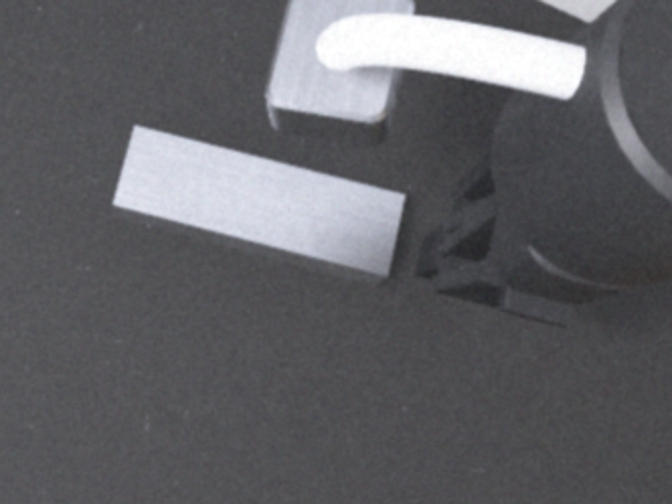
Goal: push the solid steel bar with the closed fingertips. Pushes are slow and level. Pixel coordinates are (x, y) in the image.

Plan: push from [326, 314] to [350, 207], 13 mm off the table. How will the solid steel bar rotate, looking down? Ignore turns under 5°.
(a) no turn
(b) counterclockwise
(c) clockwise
b
